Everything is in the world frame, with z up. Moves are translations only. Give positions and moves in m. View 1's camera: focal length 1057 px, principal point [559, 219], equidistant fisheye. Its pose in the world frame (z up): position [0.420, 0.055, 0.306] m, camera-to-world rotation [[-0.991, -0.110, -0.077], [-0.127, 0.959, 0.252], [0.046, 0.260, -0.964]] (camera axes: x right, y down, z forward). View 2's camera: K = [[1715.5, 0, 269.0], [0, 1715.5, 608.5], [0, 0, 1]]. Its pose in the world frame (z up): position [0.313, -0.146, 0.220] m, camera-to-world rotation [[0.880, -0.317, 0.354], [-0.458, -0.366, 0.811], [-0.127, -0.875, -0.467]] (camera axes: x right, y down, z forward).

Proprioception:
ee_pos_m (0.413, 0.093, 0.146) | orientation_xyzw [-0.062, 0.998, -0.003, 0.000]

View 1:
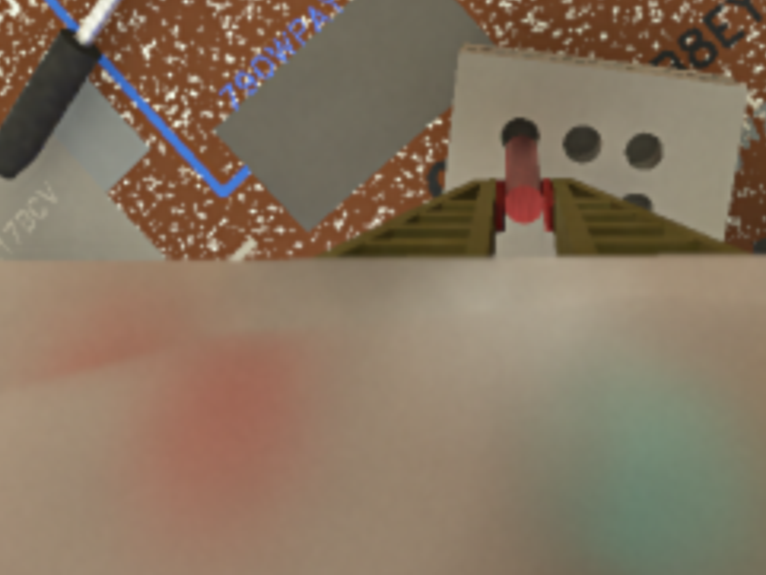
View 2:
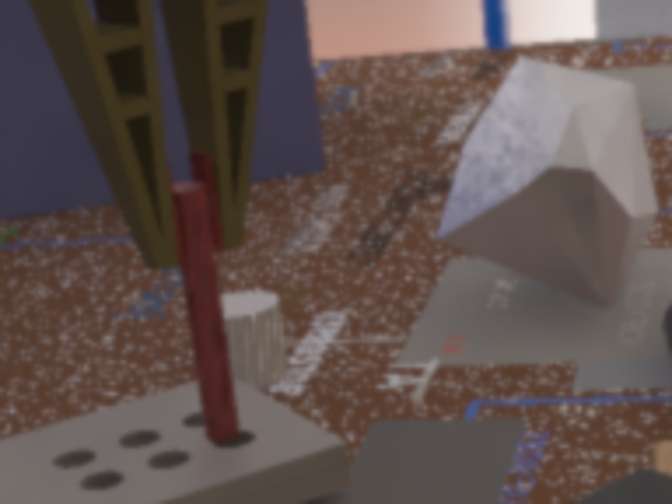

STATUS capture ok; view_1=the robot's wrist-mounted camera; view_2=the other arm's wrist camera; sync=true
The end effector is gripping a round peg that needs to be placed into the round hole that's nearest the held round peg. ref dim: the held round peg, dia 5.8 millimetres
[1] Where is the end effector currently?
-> (0.413, 0.093, 0.146)
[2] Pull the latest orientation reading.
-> [-0.062, 0.998, -0.003, 0.000]
